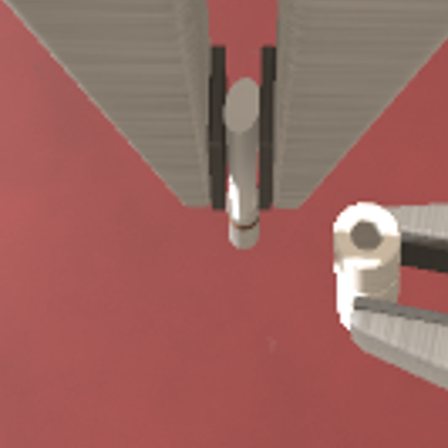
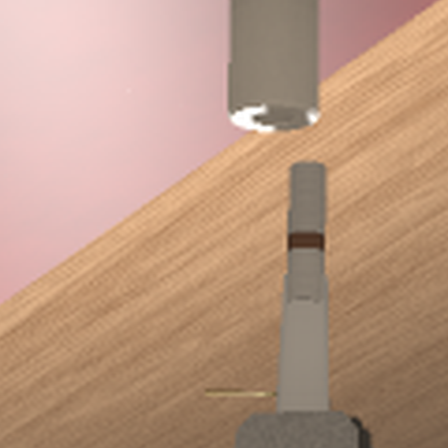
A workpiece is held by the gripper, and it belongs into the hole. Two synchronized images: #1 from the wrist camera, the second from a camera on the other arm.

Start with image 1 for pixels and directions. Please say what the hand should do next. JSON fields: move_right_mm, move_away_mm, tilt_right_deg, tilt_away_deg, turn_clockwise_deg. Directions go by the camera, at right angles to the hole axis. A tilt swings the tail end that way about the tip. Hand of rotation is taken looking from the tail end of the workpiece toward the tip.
{"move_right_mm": 16.3, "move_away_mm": -2.2, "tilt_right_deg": -5, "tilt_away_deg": 0, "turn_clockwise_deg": 0}
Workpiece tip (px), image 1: [244, 235]
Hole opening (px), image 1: [367, 234]
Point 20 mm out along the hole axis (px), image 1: [366, 182]
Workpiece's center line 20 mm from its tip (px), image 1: [243, 182]
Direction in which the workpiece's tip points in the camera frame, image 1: [0.01, 0.38, 0.93]
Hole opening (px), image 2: [273, 119]
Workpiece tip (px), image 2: [308, 167]
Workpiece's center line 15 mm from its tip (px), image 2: [305, 303]
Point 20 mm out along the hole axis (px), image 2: [272, 322]
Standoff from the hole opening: 0.3 mm
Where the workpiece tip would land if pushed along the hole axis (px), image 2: [308, 164]
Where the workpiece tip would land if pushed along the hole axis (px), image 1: [244, 235]

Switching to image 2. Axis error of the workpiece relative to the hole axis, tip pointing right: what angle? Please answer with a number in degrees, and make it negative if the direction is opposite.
1

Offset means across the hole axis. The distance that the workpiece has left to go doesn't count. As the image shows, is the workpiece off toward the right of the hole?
Yes

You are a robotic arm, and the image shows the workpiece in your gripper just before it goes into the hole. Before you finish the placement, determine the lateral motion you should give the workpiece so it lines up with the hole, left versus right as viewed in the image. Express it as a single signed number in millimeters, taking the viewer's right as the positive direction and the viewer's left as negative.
-3.6 mm
